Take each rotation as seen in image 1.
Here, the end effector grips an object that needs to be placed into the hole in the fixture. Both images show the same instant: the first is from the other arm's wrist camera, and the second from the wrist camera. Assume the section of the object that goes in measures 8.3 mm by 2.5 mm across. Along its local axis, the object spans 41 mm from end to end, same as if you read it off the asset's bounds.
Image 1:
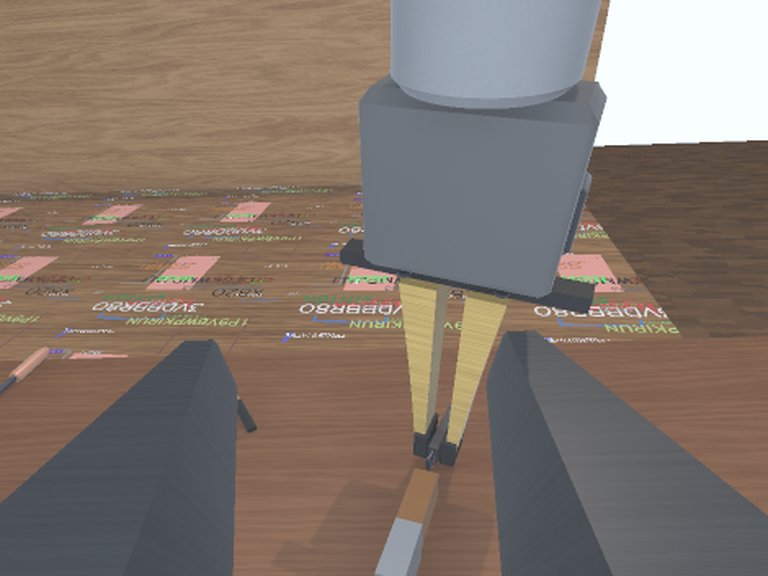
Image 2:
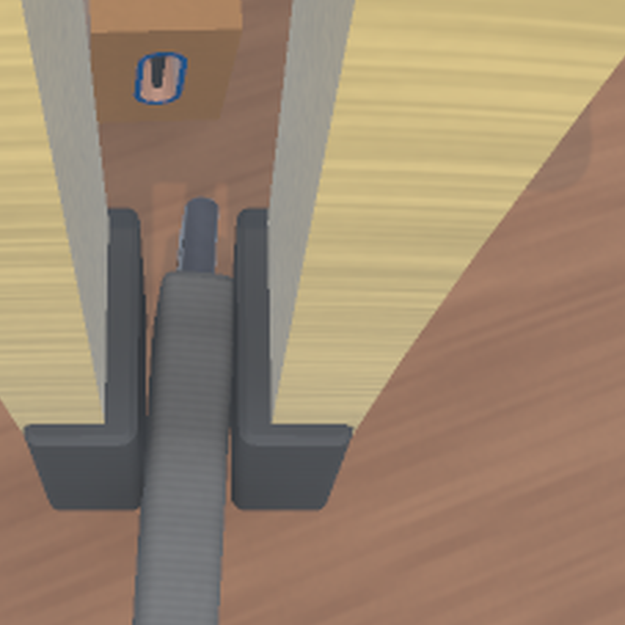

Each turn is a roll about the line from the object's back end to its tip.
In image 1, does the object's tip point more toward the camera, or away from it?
toward

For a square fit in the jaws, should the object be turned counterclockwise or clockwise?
clockwise
